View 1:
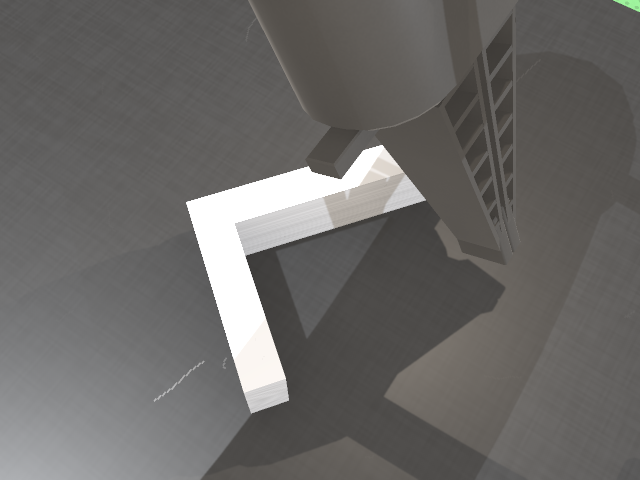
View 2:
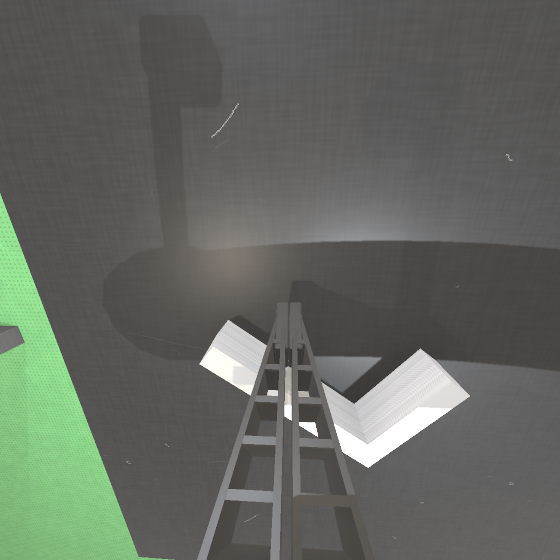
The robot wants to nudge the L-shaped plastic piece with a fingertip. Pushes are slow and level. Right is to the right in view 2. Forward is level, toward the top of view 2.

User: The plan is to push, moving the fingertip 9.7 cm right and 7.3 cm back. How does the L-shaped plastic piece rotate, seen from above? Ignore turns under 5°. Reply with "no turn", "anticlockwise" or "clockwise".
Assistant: clockwise
